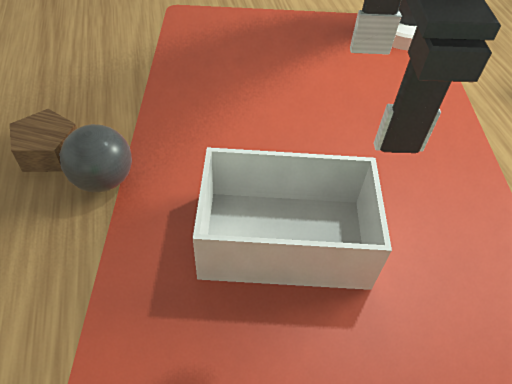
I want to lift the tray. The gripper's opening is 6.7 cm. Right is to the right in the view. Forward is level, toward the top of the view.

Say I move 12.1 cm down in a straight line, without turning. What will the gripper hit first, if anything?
Nothing
